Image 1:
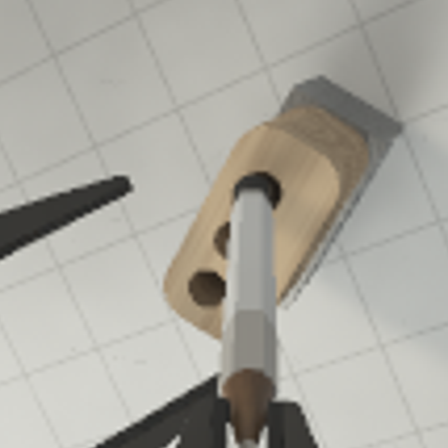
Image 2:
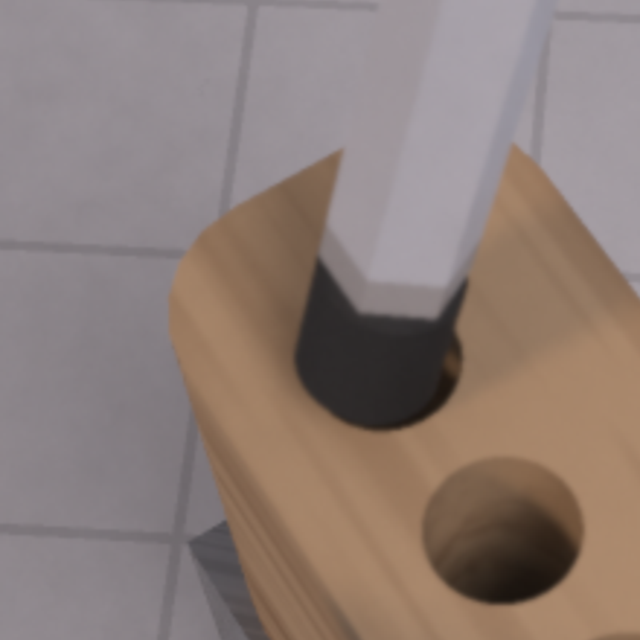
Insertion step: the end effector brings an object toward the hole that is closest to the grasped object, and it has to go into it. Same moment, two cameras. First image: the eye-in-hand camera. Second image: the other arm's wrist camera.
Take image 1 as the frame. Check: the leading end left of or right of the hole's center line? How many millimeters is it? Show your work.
Leading end at [252, 191], hole at [261, 192]
Gap along the axis ≈ 1.1 mm
Pushed straight in, it lands at [253, 190]
Its miss has a component of 7.7 px left
Scale that way ≈ 4.27 px/mm
Offset = 7.7 / 4.27 = 1.8 mm
Final answer: 1.8 mm left
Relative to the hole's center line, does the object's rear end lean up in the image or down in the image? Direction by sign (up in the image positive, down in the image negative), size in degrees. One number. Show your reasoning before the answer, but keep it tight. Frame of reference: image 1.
Leading end at [252, 191]
50 mm back along its center line: [250, 279]
If it were straight, that would be at [181, 242]
The difference has a component of 35.2 px down in the image
At about 5.36 px/mm, that's 35.2 / 5.36 = 6.6 mm
Its rear end leans asin(6.6 / 50) = 8° that way, so its leading end points up in the image
Final answer: -8
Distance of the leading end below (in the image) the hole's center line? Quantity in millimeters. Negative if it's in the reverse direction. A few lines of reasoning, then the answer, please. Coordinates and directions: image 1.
Leading end at [252, 191], hole at [261, 192]
Gap along the axis ≈ 1.1 mm
Pushed straight in, it lands at [253, 190]
Its miss has a component of 1.3 px up in the image
Scale that way ≈ 4.36 px/mm
Offset = 1.3 / 4.36 = 0.3 mm
Final answer: -0.3
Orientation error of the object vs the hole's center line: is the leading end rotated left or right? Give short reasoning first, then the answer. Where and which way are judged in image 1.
Leading end at [252, 191]
50 mm back along its center line: [250, 279]
If it were straight, that would be at [181, 242]
The difference has a component of 65.9 px right
At about 5.32 px/mm, that's 65.9 / 5.32 = 12.4 mm
Its rear end leans asin(12.4 / 50) = 14° that way, so its leading end points left
Final answer: Left
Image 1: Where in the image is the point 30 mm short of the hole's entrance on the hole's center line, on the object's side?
[224, 220]
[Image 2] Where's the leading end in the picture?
[364, 373]
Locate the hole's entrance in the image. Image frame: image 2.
[384, 361]
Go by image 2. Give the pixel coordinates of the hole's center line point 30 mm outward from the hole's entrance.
[343, 85]
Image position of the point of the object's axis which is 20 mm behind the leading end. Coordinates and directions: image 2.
[424, 159]
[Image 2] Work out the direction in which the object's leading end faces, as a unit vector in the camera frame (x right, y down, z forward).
[-0.21, 0.55, 0.81]
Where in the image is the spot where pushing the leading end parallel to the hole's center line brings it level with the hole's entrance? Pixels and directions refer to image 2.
[365, 382]
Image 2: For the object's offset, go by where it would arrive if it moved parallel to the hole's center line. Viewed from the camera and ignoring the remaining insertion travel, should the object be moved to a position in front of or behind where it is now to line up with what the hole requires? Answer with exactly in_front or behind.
behind
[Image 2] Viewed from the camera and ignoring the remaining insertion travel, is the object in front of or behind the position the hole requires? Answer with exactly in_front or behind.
in_front
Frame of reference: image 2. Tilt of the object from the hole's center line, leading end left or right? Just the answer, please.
Left
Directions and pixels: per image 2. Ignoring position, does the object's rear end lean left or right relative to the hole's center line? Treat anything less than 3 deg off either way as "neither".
Right
